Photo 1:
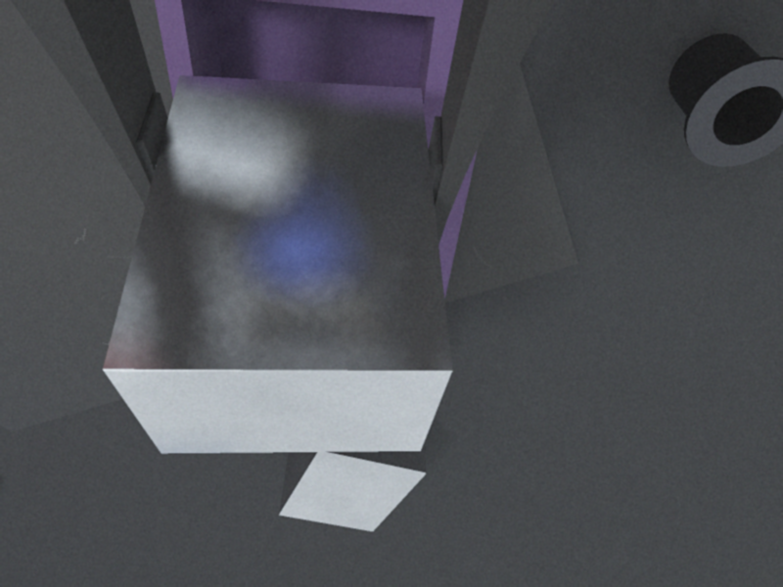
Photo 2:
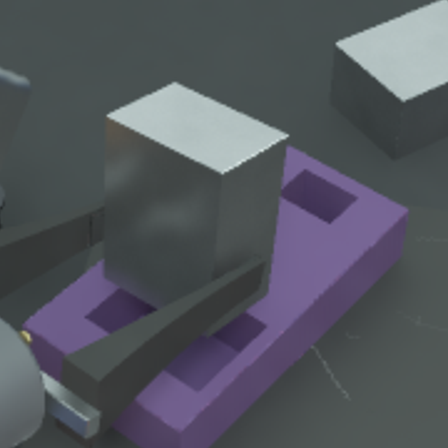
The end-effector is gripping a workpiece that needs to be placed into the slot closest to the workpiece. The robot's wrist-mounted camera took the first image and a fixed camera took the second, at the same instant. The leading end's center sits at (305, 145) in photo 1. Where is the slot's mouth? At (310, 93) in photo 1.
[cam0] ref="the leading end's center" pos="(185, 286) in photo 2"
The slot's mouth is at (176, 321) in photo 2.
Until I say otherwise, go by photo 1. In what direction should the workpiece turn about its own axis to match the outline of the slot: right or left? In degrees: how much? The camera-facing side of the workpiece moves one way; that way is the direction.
0 degrees
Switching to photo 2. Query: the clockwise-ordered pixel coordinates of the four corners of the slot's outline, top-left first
(84, 317), (156, 256), (268, 325), (198, 392)
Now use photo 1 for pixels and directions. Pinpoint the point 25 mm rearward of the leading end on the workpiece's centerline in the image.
(300, 221)
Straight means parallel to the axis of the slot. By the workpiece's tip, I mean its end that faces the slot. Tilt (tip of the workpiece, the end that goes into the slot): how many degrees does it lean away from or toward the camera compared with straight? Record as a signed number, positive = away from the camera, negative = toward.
-10°
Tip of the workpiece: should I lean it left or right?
Right.
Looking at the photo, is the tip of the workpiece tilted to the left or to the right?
To the left.
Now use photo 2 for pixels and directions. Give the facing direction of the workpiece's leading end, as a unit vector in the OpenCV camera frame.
[-0.09, 0.78, 0.62]
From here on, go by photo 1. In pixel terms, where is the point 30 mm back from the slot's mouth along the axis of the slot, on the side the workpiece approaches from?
(295, 154)
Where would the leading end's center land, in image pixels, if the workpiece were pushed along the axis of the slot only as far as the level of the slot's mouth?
(311, 116)
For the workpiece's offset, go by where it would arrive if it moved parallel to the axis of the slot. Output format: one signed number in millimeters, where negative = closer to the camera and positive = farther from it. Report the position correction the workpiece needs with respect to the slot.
-6.3
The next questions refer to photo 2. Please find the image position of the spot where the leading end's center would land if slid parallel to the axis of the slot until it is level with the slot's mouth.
(185, 311)
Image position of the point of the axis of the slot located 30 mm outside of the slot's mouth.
(174, 270)
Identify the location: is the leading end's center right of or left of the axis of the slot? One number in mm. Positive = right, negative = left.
4.1
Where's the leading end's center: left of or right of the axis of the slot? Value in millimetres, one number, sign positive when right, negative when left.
4.1
